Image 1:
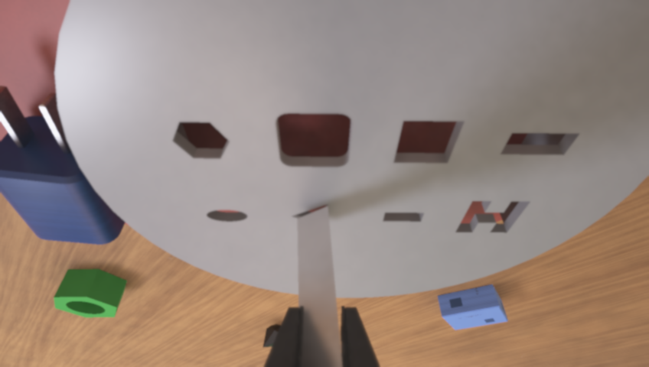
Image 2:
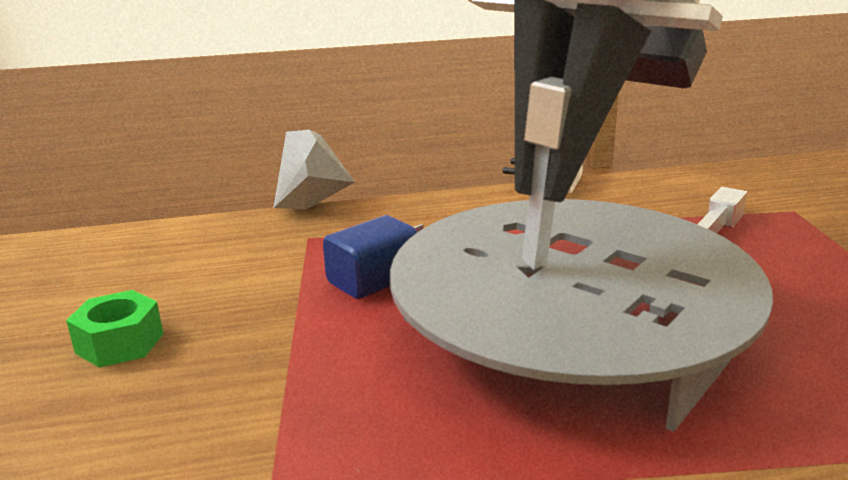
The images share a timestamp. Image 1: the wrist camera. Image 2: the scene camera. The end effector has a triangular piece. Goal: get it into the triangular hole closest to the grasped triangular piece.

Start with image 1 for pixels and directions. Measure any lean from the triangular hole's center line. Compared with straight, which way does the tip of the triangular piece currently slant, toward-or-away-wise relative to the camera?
Away from the camera

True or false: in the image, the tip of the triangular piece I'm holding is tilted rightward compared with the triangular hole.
False

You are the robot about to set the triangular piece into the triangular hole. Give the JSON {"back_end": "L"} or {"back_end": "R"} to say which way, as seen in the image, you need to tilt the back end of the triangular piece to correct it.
{"back_end": "L"}

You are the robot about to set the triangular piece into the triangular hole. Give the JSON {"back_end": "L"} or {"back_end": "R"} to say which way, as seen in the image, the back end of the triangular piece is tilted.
{"back_end": "R"}

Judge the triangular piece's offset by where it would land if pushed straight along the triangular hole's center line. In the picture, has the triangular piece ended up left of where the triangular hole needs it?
No

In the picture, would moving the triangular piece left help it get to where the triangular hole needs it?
Yes

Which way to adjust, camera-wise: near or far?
Far.
